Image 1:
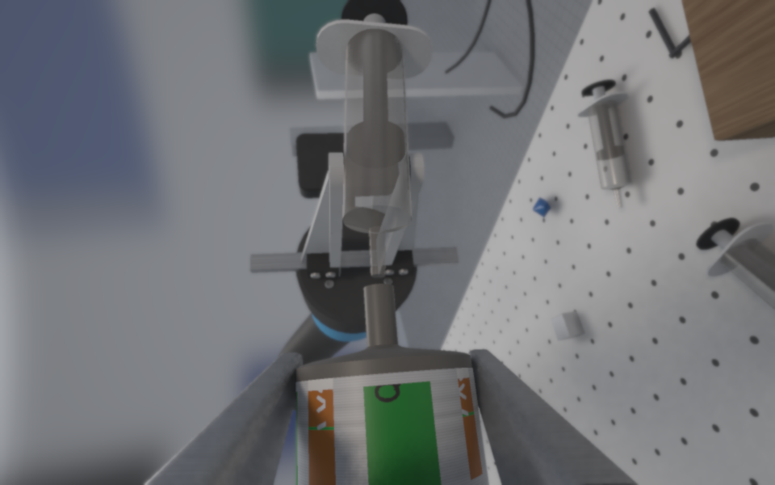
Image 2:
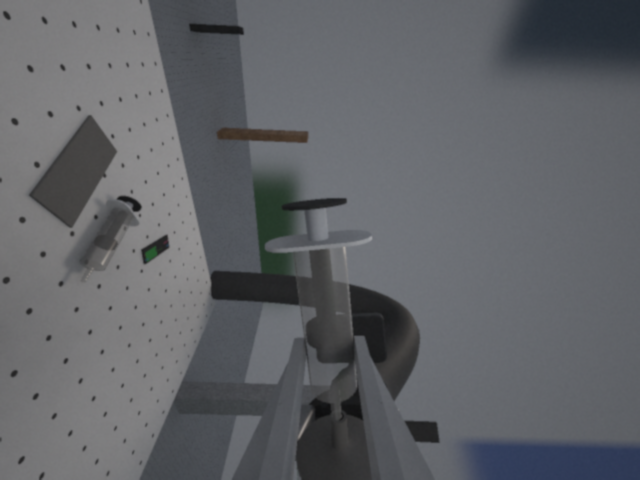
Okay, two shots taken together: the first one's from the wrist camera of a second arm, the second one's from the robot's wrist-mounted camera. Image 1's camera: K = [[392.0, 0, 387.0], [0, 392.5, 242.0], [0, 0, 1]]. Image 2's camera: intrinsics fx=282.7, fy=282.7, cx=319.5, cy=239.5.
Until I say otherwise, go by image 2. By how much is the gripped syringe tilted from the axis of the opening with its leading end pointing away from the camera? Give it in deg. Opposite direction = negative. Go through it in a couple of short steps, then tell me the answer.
If it were straight, the gripped syringe would be seen about 46° from end-on
It's seen about 45° from end-on
Its tail end leans 46 - 45 = 1° closer to the camera, so its leading end points farther from the camera
So: 1
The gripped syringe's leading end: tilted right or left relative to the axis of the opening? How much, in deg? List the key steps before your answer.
Leading end at (337, 416)
50 mm back along its center line: (326, 322)
If it were straight, that would be at (333, 321)
The difference has a component of 6.5 px left
At about 2.27 px/mm, that's 6.5 / 2.27 = 2.9 mm
Its tail end leans asin(2.9 / 50) = 3° that way, so its leading end points right
So: 3° right
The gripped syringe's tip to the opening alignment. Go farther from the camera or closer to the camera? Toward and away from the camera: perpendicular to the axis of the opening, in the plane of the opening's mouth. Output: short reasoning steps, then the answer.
Image 2: leading end at (337, 416), opening at (338, 416)
Image 1: leading end at (378, 275), opening at (378, 287)
Let g be the gap along the axis, d the offset away from image 2's camera, and s the offset to the right in image 2
s ≈ -0.7 mm
In image 2 it looks -0.3 mm out along the axis: 0.72 g + 0.7 d = -0.3
In image 1 it looks 3.4 mm out along the axis: 0.97 g + 0.22 d + 0.03 s = 3.4
Solving: g = 4.7 mm, d = -5.3 mm
So: farther
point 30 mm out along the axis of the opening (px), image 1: (371, 191)
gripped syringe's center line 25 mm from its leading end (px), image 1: (377, 200)
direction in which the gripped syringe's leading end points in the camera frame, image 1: [0.02, 0.94, -0.35]
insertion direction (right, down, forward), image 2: [0.04, 0.98, 0.21]
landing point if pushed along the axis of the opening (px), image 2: (337, 425)
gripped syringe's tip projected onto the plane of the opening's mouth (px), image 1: (379, 291)
